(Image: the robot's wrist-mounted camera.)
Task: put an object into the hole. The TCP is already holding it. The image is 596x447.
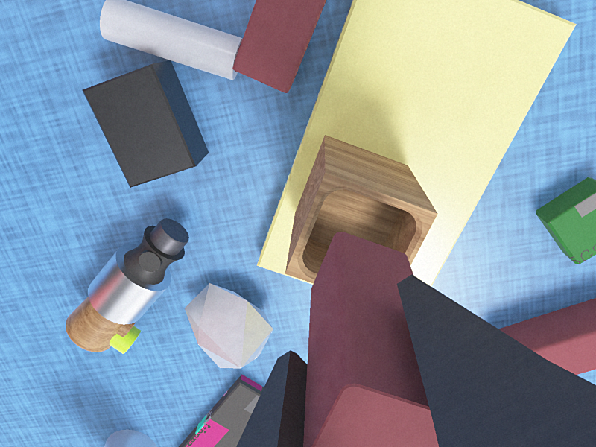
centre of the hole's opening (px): [358, 244]
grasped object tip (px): [358, 274]
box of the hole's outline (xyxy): [296, 185, 424, 298]
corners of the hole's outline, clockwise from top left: [330, 185], [424, 219], [383, 298], [296, 269]
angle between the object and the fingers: 0.0°

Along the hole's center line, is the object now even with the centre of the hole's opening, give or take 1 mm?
no
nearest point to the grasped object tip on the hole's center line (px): [361, 265]
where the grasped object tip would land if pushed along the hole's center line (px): [355, 253]

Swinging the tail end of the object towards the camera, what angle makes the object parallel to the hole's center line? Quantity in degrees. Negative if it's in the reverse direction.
0.2

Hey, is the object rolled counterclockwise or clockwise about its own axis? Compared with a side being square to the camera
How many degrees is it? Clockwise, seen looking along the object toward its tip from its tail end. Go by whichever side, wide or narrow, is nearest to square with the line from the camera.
clockwise, 29.5°

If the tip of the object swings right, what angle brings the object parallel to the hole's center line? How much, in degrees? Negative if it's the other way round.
0.0

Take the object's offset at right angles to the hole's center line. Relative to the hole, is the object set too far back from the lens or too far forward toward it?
Too far back from the lens, 2.3 mm.

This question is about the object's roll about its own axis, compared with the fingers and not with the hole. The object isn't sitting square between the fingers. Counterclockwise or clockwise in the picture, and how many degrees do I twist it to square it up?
Clockwise, 31.6°

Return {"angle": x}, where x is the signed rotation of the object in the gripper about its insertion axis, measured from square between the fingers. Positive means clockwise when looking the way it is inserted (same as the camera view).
{"angle": -31.6}
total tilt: 0.2°
